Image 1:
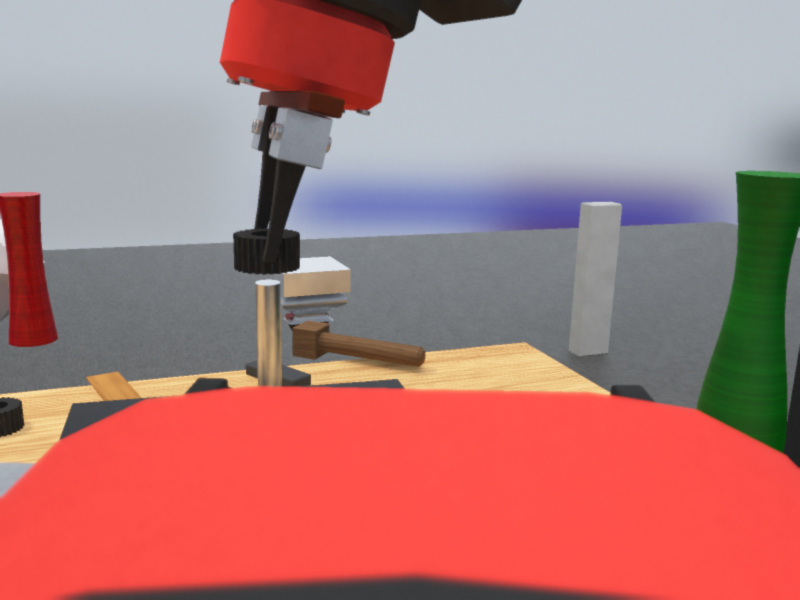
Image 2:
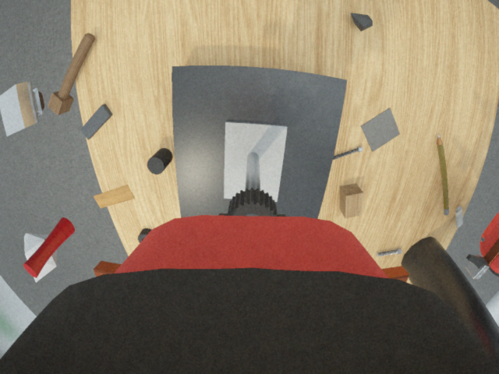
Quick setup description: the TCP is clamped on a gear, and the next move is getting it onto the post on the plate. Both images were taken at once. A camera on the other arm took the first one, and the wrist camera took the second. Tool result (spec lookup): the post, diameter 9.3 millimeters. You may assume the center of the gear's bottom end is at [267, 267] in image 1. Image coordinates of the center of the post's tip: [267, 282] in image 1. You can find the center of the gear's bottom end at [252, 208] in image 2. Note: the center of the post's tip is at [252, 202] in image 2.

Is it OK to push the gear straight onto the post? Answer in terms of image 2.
Yes. It's lined up and straight, so slide it straight on.
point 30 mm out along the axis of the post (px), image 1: [266, 203]
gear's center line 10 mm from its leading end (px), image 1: [266, 241]
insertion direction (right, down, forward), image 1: [-0.02, 0.97, 0.25]
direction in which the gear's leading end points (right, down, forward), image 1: [-0.02, 0.97, 0.25]
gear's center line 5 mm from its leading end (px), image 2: [252, 214]
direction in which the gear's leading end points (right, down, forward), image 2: [0.03, -0.49, 0.87]
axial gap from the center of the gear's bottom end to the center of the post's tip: 5.7 mm
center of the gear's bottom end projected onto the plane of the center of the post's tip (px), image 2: [252, 202]
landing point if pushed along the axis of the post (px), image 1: [267, 282]
